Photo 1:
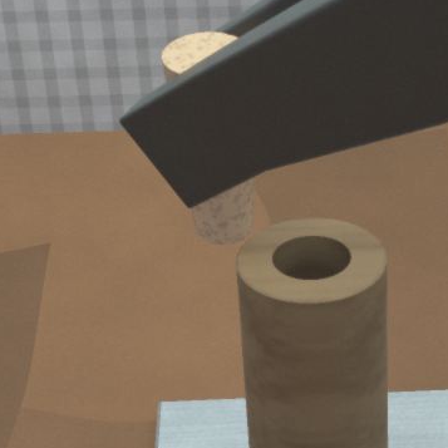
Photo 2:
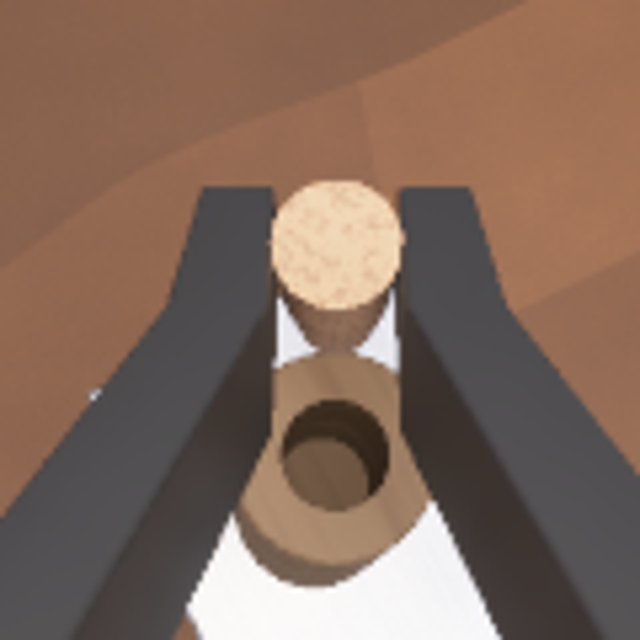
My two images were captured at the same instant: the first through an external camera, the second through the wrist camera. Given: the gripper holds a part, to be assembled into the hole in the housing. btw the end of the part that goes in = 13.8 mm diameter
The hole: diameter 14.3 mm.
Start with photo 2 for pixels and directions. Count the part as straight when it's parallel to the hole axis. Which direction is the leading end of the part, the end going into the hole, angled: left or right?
right
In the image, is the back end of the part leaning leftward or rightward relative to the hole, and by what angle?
Leftward, 3°
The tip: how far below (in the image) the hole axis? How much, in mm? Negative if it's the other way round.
-17.9
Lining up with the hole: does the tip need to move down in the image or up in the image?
Down
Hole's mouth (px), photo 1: [311, 257]
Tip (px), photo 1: [224, 227]
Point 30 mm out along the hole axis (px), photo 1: [306, 111]
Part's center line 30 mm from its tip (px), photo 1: [208, 86]
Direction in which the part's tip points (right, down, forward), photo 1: [0.01, 0.77, 0.64]
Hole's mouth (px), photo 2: [335, 454]
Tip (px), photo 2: [336, 316]
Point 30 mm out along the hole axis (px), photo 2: [350, 418]
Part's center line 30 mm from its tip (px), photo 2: [336, 258]
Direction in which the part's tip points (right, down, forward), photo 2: [0.00, 0.37, 0.93]
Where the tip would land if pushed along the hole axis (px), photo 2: [335, 318]
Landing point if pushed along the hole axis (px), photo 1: [225, 234]
